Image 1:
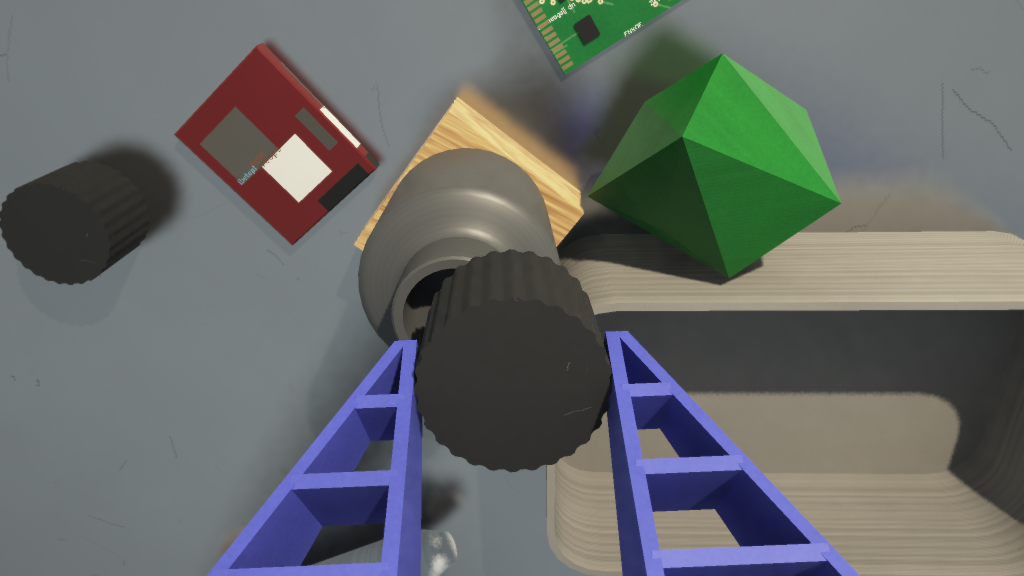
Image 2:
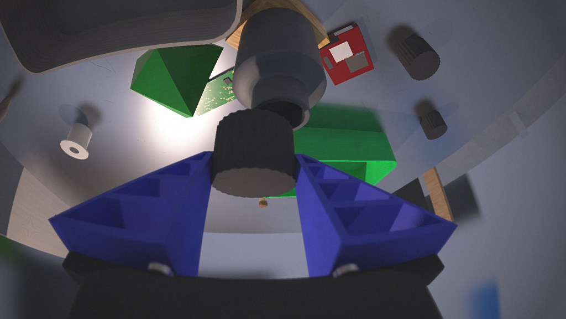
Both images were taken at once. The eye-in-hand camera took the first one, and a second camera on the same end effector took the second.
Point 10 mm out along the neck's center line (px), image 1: [453, 338]
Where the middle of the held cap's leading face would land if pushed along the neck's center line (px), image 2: [255, 117]
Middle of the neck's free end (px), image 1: [456, 318]
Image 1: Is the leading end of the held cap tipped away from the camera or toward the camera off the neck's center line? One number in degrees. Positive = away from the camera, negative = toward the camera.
0
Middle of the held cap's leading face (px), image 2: [254, 133]
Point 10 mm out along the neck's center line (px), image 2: [281, 135]
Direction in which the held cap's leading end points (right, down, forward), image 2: [-0.03, -0.89, 0.45]
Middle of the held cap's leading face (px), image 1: [510, 328]
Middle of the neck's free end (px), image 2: [280, 117]
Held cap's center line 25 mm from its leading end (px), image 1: [513, 389]
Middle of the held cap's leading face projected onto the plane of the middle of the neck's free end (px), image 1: [510, 311]
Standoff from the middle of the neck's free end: 8.7 mm
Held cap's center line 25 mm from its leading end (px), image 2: [253, 185]
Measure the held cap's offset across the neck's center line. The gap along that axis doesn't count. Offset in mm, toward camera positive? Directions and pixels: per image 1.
2.2 mm
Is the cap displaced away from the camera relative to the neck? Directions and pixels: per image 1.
No
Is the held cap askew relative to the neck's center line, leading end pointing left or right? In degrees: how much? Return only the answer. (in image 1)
0°
